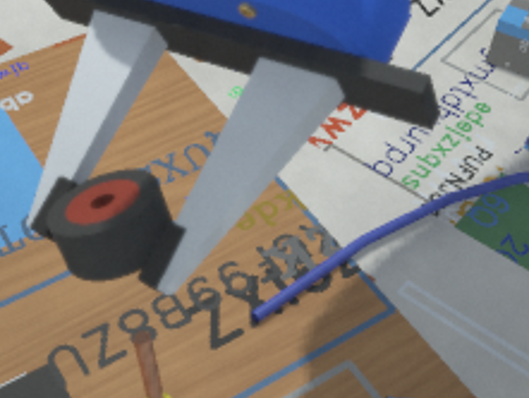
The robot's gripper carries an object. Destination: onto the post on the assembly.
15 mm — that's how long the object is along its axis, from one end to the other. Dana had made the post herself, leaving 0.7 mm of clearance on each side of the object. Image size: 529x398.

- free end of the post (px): [141, 337]
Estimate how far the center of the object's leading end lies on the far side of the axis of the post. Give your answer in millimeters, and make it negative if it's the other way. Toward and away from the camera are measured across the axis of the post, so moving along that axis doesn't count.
3.7
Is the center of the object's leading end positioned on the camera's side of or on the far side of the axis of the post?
far side
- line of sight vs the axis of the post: 44.9°
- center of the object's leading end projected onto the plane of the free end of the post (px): [141, 328]
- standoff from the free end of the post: 32.4 mm
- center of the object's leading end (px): [122, 247]
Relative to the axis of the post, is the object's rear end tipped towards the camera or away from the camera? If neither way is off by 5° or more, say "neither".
away
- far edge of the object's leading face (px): [116, 220]
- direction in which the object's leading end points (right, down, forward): [0.26, 0.81, 0.52]
